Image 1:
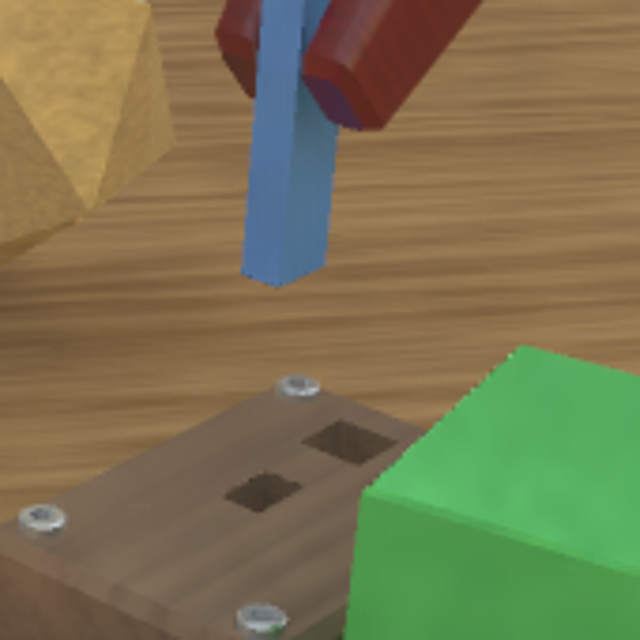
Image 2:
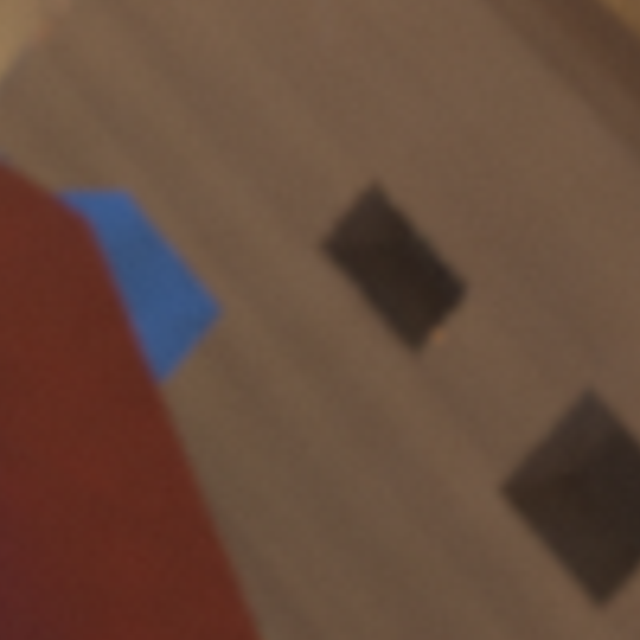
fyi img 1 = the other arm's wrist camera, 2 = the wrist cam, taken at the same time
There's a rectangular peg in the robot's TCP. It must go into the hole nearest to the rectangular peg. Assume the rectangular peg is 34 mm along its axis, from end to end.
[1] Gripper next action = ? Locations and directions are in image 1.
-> It's lined up and straight, so guide it straight in.

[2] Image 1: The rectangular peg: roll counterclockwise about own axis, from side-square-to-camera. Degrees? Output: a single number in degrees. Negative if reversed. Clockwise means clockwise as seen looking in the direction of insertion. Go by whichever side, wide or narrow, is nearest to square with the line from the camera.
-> -34

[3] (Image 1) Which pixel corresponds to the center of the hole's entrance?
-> (262, 491)

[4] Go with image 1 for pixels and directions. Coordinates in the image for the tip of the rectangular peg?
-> (283, 272)

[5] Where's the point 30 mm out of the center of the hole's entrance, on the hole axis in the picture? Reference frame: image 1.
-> (284, 257)

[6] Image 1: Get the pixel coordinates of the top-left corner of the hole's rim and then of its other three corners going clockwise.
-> (219, 495), (266, 470), (304, 486), (258, 512)

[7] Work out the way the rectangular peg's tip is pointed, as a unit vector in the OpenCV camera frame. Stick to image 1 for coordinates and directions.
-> [-0.05, 0.85, 0.53]

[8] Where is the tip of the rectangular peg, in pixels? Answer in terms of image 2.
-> (148, 284)

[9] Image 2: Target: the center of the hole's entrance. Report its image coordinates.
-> (393, 268)

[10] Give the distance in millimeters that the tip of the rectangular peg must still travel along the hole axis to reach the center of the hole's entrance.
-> 28.1 mm

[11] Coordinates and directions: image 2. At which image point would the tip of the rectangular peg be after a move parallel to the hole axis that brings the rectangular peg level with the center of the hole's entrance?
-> (394, 269)

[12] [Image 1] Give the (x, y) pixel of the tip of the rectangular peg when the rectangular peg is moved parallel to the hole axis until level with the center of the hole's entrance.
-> (262, 490)
